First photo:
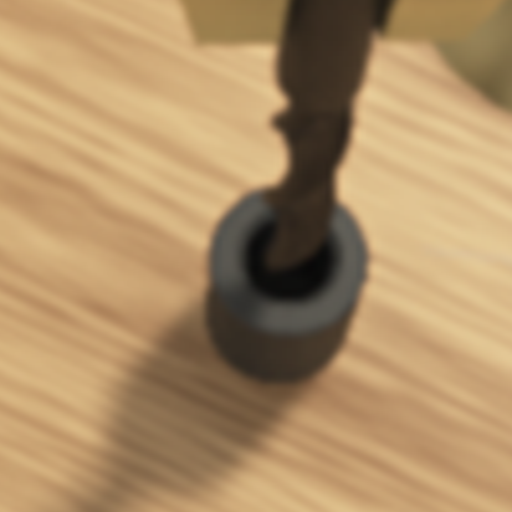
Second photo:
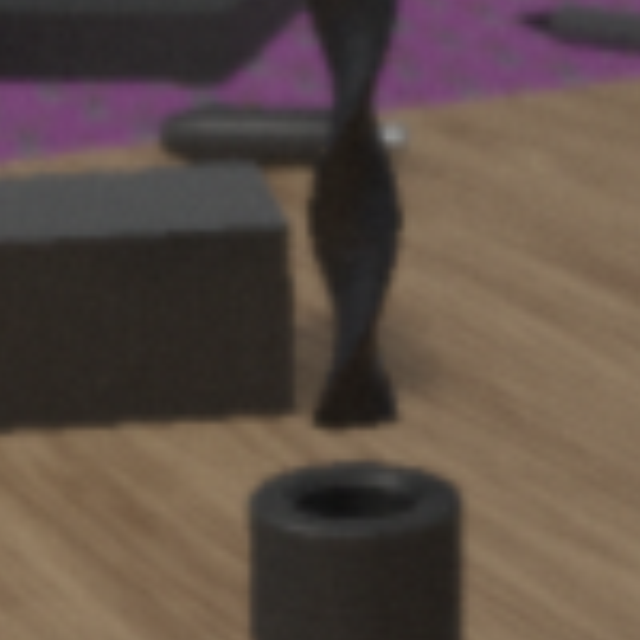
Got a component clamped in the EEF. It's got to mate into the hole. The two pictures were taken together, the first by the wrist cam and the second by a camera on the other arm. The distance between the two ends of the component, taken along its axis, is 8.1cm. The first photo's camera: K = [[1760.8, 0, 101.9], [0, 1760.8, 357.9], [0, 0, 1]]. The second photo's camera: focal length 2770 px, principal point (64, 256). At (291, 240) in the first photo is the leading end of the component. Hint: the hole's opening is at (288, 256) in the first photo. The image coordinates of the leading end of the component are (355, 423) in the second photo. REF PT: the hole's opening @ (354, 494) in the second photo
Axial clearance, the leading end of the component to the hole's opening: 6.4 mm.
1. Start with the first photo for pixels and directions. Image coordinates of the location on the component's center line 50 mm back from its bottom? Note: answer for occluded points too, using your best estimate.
(324, 46)
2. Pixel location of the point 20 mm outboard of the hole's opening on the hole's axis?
(300, 195)
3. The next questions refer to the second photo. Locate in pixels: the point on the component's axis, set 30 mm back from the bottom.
(352, 75)
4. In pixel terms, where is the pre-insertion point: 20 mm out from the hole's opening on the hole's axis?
(350, 268)
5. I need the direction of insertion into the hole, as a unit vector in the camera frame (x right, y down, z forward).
[0.04, 0.97, 0.25]
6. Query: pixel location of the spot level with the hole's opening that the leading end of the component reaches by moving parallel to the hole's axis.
(357, 494)
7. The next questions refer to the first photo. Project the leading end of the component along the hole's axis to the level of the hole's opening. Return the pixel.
(288, 259)
